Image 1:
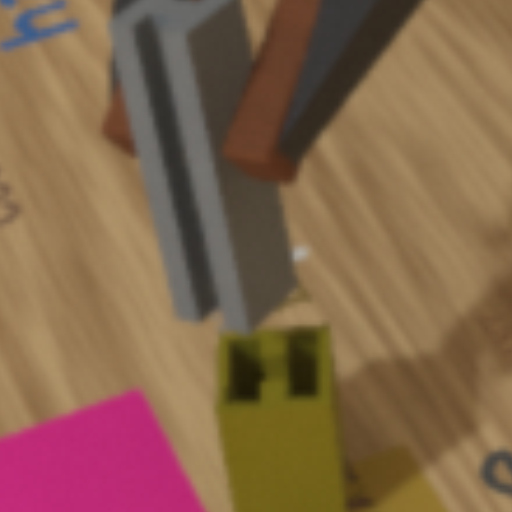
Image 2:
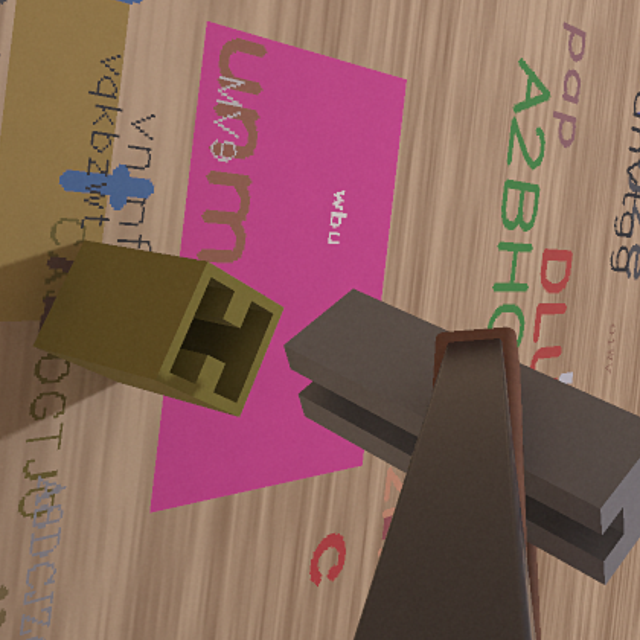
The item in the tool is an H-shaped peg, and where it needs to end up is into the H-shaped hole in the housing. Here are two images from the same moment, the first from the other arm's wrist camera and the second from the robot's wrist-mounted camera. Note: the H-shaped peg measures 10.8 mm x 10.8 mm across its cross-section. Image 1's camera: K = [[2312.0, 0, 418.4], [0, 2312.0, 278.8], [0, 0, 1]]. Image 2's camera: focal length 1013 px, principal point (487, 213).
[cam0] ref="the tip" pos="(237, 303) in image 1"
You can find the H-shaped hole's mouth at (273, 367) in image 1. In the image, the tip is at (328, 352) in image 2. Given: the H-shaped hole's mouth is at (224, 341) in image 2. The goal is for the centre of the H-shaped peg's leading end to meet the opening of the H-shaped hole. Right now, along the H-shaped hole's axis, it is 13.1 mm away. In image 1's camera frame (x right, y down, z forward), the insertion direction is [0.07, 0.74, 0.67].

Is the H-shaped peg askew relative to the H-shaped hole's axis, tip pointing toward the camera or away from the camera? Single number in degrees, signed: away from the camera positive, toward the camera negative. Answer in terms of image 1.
-11

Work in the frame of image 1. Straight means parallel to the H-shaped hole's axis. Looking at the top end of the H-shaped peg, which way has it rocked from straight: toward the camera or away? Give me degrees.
Away from the camera, 11°

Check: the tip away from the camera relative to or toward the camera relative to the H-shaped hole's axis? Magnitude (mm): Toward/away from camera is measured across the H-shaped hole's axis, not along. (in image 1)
Toward, 1.6 mm

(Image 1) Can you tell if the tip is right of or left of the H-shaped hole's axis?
Left

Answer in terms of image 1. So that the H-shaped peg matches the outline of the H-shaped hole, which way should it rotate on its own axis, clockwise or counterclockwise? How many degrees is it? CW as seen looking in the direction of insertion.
Counterclockwise, 31 deg

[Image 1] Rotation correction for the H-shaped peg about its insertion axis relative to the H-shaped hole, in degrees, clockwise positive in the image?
-31

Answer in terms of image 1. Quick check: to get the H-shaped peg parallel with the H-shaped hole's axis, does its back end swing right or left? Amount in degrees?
Right, 2 deg

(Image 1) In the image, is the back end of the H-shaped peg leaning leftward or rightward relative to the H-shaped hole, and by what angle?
Leftward, 2°
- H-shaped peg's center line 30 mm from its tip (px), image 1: (189, 80)
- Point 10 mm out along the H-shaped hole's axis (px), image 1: (264, 308)
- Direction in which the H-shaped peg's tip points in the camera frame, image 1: [0.14, 0.84, 0.52]
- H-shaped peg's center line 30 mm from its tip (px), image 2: (550, 464)
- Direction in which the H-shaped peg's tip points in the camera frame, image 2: [-0.79, -0.28, 0.54]
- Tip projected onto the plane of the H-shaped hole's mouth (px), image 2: (245, 333)
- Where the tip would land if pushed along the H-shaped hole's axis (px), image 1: (251, 380)
